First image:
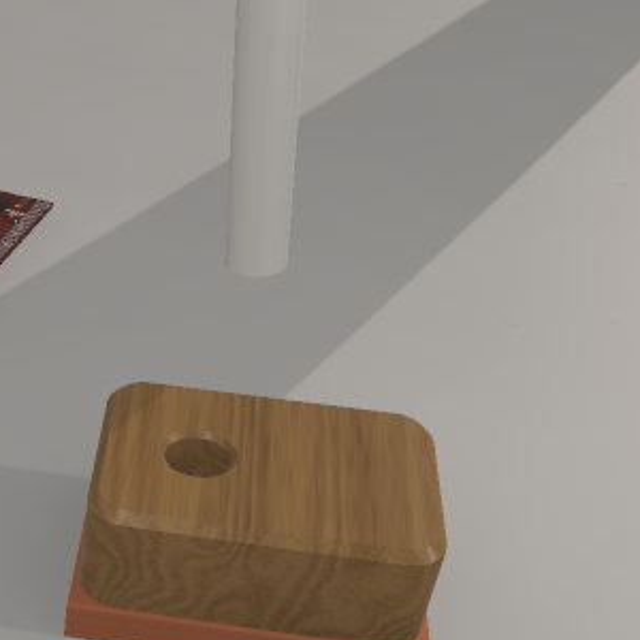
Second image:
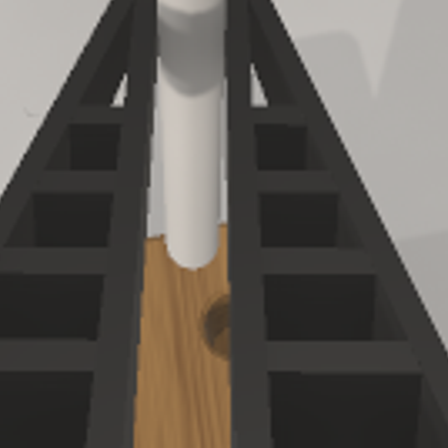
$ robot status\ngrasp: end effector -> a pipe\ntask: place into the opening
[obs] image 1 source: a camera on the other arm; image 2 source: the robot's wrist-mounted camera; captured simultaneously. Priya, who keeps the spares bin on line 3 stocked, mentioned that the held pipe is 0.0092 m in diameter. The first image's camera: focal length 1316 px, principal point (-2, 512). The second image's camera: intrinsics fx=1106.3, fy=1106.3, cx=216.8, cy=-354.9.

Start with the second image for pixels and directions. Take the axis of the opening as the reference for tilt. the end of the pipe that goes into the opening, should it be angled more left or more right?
right

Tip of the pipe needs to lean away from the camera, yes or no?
No

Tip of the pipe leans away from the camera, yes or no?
Yes

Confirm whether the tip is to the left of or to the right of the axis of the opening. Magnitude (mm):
Left, 4.0 mm

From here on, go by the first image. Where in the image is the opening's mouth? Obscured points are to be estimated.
(198, 453)

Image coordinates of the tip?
(256, 262)

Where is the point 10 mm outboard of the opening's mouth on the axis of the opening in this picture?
(206, 404)

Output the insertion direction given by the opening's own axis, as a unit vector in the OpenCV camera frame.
[-0.03, 0.77, 0.64]

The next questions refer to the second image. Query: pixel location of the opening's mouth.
(233, 322)

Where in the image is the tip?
(192, 240)

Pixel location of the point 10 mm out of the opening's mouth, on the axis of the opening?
(229, 301)

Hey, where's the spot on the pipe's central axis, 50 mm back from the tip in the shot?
(191, 87)

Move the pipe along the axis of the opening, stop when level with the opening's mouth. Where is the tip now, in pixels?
(212, 325)

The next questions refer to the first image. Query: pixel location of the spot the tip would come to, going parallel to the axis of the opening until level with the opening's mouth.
(222, 457)

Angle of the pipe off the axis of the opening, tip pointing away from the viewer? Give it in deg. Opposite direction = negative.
-1
